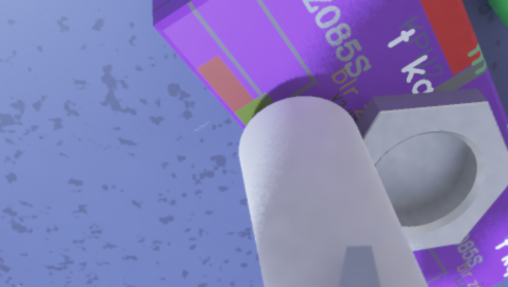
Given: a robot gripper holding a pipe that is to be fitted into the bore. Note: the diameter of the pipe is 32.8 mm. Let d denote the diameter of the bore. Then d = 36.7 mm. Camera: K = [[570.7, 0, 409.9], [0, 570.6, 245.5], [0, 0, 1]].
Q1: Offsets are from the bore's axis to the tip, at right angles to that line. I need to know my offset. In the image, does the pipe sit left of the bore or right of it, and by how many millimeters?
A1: Left of it, 29 mm
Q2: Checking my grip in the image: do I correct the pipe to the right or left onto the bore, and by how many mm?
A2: Right, 29 mm
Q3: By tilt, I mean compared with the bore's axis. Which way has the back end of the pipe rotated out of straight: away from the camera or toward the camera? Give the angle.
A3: Away from the camera, 1.7°
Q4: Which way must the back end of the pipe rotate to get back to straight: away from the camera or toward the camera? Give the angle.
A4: Toward the camera, 1.7°
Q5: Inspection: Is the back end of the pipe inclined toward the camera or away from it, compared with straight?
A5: The back end is inclined 1.7° away from the camera.
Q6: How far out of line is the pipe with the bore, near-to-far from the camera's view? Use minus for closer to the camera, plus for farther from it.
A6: -32 mm
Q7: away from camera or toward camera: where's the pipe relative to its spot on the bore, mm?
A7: toward camera, 32 mm
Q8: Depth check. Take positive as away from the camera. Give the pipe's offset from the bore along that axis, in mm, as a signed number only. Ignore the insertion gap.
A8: -32
